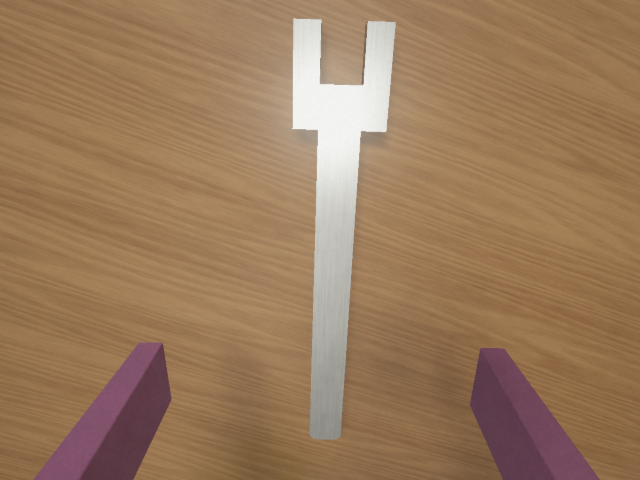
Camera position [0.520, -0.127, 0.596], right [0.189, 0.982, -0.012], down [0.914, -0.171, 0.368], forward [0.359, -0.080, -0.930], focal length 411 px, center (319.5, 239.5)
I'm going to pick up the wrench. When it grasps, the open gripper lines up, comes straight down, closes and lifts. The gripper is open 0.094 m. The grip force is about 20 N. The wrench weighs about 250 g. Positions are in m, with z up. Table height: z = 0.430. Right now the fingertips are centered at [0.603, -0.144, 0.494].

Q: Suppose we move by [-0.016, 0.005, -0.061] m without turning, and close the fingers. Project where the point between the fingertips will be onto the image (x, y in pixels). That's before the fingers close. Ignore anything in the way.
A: [327, 247]

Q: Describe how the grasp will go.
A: It's held firmly, and lifts cleanly.
